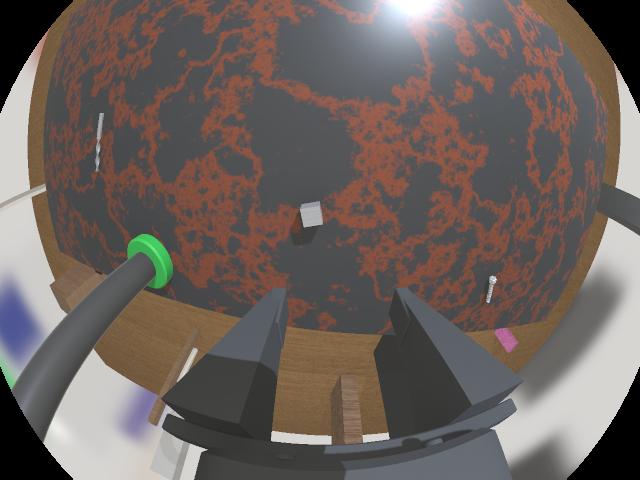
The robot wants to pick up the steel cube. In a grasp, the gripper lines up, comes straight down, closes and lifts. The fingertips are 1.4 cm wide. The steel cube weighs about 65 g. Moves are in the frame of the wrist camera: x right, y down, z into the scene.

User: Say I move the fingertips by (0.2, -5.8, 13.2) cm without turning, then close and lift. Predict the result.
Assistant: A finger hits the steel cube on the way in.

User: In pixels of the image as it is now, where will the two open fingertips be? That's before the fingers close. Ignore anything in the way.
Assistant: (307, 213) and (353, 214)

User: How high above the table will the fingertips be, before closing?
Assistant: 0.9 cm

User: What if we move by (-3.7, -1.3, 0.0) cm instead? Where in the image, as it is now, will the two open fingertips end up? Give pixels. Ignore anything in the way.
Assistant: (215, 273) and (314, 277)

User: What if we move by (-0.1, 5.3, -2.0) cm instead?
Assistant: (285, 413) and (388, 410)
